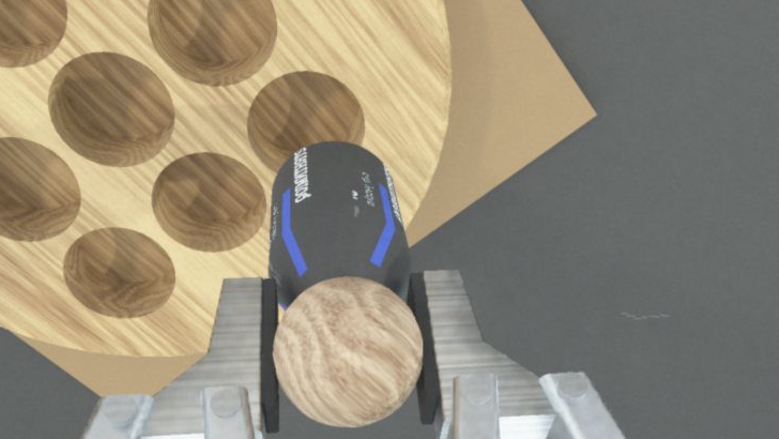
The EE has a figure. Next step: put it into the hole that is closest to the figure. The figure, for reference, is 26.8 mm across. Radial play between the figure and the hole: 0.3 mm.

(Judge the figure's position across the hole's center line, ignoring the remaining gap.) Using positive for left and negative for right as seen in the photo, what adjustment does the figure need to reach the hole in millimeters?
+4.9 mm

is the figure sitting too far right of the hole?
yes

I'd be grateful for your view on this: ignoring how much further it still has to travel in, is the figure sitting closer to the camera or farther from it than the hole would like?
farther
